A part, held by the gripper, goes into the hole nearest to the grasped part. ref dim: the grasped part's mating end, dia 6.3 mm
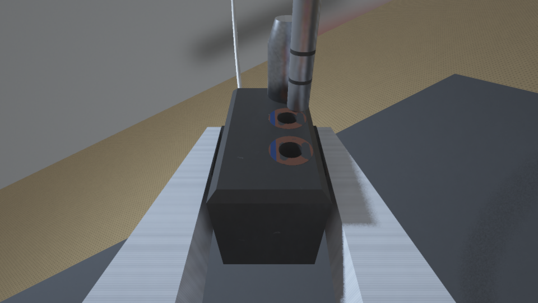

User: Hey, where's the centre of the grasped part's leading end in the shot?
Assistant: [297, 108]
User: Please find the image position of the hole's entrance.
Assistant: [287, 118]
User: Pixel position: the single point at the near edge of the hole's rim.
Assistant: [286, 123]
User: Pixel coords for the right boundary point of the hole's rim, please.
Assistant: [297, 118]
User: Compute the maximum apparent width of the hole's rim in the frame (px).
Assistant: 21
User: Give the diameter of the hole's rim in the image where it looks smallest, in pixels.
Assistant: 12
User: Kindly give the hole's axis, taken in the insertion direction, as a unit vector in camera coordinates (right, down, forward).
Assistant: [0.00, 0.75, 0.66]
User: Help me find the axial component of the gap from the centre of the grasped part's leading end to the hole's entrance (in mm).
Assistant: 4
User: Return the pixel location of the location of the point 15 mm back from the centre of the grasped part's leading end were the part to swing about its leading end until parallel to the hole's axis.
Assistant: [302, 57]
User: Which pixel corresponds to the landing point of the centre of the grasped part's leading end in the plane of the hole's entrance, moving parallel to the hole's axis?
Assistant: [296, 120]
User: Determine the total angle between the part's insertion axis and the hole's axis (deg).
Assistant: 0
